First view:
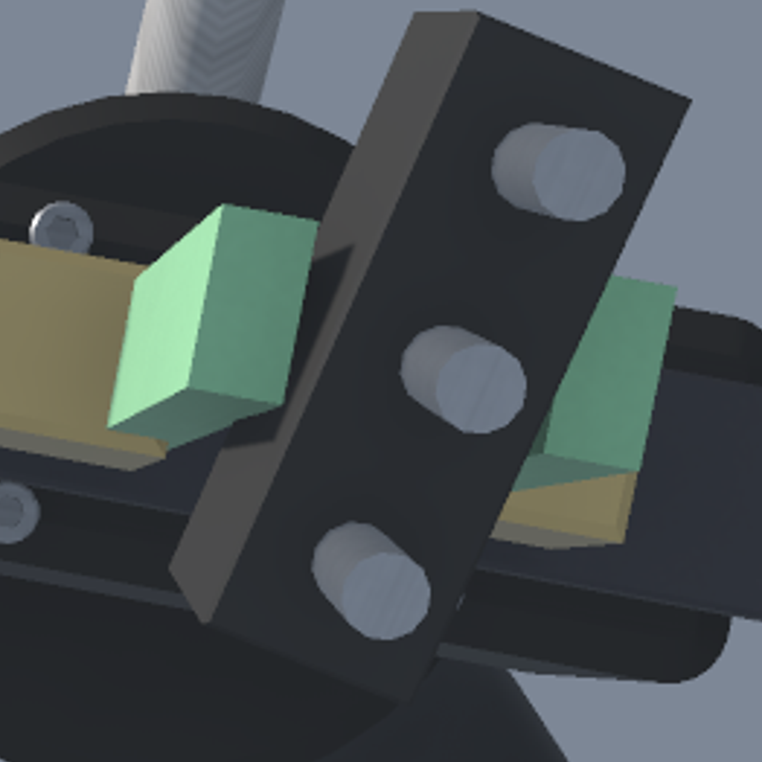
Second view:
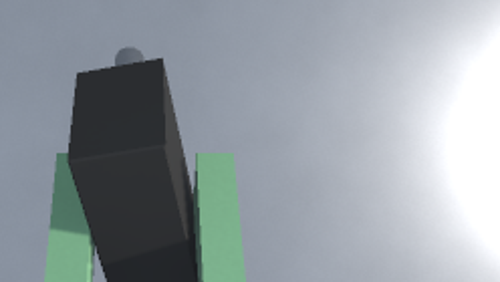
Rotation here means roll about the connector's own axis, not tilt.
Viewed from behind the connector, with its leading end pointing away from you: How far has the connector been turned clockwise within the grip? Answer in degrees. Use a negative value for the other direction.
-12
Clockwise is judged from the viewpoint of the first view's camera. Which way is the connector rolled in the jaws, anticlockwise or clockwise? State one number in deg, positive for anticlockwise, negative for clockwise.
-12
